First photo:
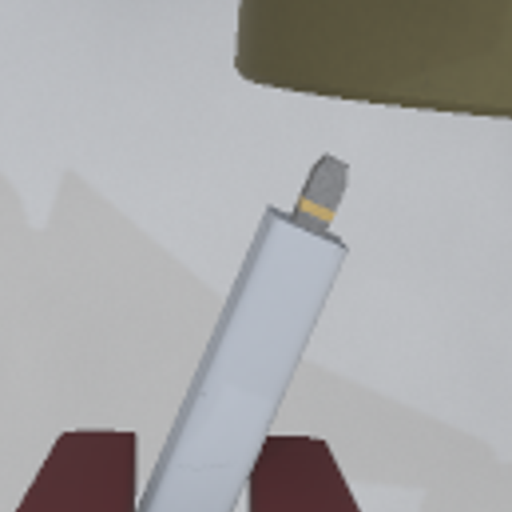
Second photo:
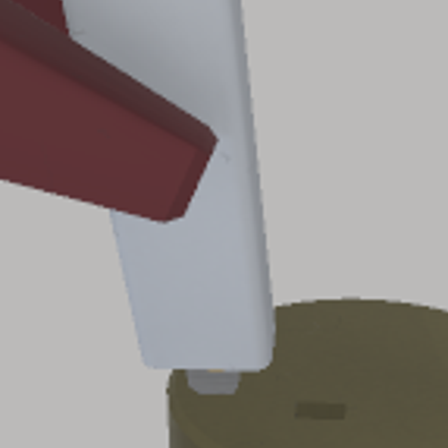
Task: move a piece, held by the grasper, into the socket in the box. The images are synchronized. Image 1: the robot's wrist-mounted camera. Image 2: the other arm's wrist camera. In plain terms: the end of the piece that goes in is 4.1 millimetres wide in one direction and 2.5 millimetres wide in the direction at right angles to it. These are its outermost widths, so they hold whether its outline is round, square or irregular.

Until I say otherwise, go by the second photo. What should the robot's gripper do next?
Tilt the piece's back end 4° right and 19° away from the camera, pivoting on its tip. Shift the piece 9 mm right and 4 mm away from the camera. Then guide it straight in.
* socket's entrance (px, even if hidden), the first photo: (390, 95)
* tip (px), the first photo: (336, 159)
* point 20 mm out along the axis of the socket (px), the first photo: (366, 338)
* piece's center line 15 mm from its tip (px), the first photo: (257, 340)
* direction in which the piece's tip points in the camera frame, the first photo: [0.41, -0.90, -0.12]
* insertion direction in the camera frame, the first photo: [0.10, -0.97, -0.23]
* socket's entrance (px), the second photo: (320, 410)
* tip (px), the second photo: (217, 387)
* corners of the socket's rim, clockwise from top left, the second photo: (296, 401), (346, 403), (345, 420), (294, 418)
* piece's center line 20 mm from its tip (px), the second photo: (187, 205)
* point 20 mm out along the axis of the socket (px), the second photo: (325, 204)
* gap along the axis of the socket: 5 mm
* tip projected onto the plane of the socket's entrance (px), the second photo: (218, 432)
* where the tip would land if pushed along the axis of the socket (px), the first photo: (342, 97)

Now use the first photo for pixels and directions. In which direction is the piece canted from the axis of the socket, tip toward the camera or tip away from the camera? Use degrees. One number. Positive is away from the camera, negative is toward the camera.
5

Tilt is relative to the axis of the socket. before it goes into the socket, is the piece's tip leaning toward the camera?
no
